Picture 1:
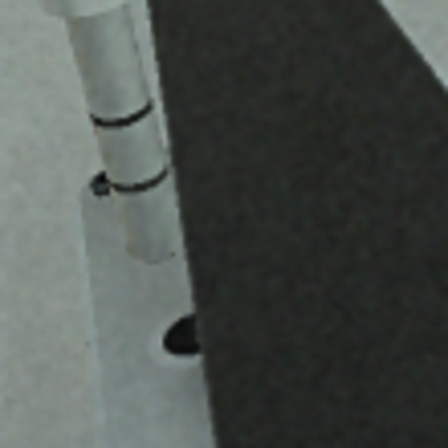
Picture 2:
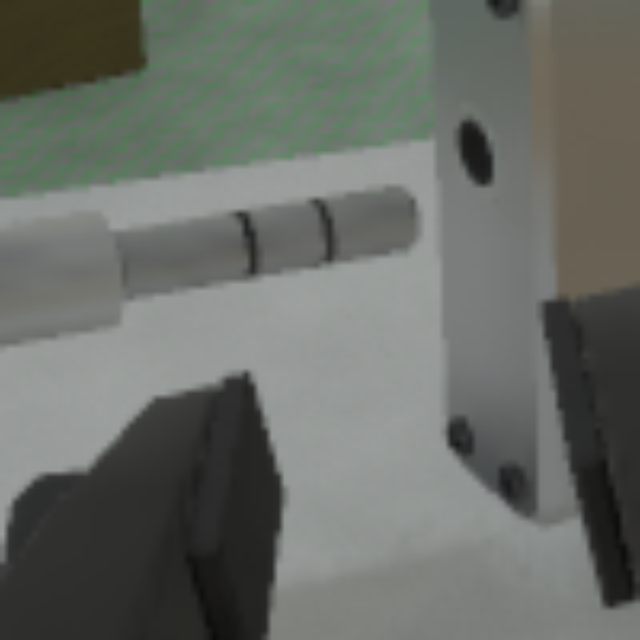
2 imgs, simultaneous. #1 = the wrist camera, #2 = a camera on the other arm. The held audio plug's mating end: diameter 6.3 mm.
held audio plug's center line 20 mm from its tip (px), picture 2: (210,250)
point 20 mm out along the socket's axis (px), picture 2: (288,205)
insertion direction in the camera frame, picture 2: [0.86, -0.27, 0.44]
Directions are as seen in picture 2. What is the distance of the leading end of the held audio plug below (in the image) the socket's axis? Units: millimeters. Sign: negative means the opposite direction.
+4.1
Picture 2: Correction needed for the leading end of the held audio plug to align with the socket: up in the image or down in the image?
up
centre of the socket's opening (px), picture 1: (194,334)
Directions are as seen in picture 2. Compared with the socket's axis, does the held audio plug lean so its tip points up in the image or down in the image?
down
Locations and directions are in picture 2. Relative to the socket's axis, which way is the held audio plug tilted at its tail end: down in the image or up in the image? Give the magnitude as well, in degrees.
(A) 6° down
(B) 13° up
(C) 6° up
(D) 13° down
C
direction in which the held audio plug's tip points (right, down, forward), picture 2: [0.91, -0.17, 0.38]
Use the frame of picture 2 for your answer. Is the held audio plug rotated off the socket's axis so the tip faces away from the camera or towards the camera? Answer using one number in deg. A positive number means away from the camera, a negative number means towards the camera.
-4
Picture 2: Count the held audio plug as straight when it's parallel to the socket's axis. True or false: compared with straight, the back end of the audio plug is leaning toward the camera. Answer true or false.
false
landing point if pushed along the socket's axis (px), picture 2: (481,196)
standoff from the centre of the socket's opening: 7.7 mm
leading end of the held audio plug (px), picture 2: (411,216)
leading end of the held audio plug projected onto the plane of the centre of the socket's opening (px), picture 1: (181,311)
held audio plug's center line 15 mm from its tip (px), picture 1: (124,123)
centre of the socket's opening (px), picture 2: (476,152)
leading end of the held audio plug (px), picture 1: (157,248)
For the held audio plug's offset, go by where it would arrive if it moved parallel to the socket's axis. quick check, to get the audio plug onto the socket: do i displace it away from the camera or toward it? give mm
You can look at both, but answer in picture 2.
toward the camera, 1.5 mm
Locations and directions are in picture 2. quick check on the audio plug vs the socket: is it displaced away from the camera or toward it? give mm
away from the camera, 1.5 mm
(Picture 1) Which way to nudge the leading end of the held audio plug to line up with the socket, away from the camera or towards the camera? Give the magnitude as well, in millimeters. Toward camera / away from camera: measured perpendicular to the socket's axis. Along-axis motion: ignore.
4.4 mm towards
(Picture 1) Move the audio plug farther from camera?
No
